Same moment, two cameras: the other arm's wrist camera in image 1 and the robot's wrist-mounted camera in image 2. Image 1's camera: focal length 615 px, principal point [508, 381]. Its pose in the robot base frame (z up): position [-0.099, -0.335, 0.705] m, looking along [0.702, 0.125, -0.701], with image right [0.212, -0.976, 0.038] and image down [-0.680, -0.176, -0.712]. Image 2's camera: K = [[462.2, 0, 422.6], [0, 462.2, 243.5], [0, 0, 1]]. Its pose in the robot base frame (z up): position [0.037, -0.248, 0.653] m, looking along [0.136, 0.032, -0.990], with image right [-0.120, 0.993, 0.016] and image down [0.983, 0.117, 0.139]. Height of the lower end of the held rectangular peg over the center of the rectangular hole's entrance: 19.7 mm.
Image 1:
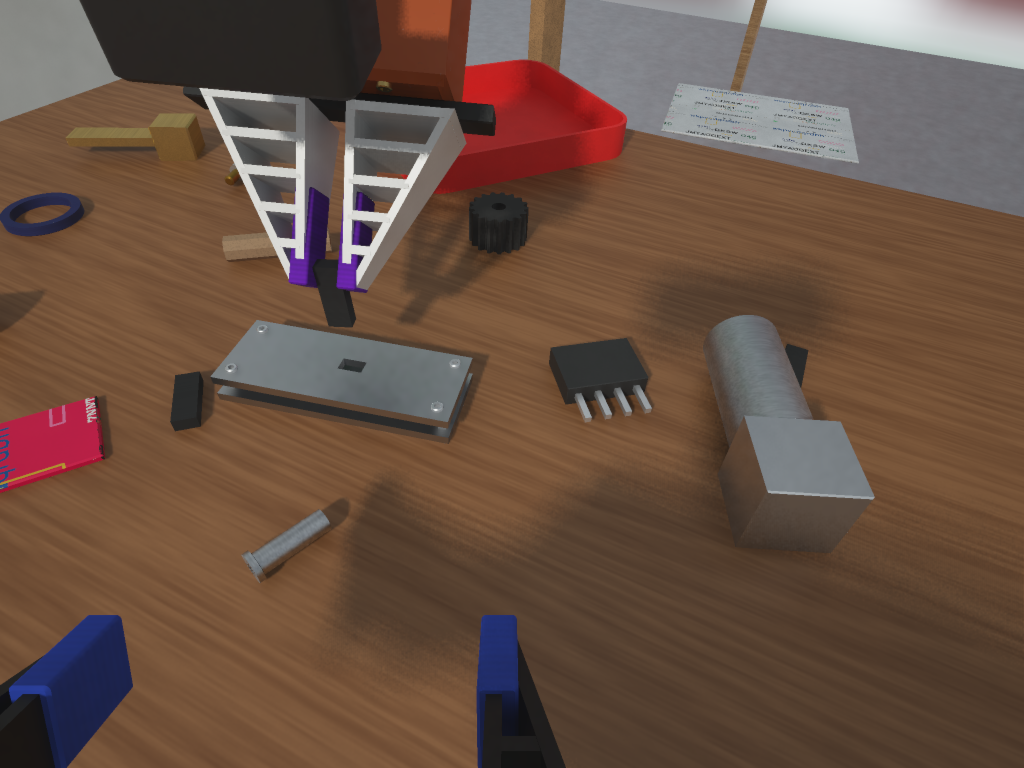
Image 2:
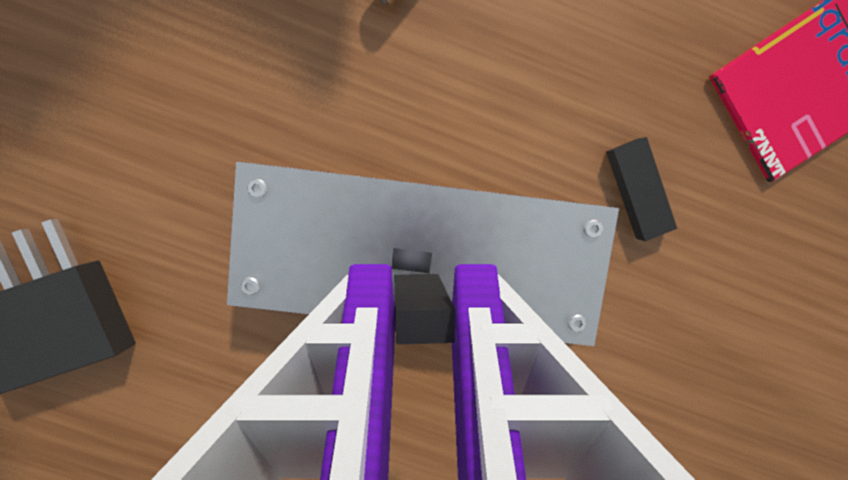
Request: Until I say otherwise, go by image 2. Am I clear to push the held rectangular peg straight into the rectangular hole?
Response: No. Tilt the held rectangular peg's back end 3.2° left, pivoting on its leading end. Roll it 6.9° clockwise, as seen from its back end. Shift the held rectangular peg 1 mm left and 1 mm up in the image. Then slide it straight in.

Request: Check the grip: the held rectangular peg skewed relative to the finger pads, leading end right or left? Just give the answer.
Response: Left
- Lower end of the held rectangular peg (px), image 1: [342, 322]
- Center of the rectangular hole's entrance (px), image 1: [352, 365]
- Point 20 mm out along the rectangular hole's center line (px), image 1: [344, 324]
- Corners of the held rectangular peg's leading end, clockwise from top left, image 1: [332, 317], [356, 318], [352, 327], [328, 326]
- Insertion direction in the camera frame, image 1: [-0.04, 0.71, 0.70]
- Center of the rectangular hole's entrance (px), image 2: [411, 262]
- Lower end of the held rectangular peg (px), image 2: [416, 286]
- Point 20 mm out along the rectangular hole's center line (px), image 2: [410, 280]
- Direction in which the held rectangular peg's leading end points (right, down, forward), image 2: [-0.07, -0.15, 0.99]
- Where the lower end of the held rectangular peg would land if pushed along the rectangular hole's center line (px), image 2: [416, 267]
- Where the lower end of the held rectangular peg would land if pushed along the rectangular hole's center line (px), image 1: [350, 362]

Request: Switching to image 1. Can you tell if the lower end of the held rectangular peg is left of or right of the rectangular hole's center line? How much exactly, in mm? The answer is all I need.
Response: 0 mm
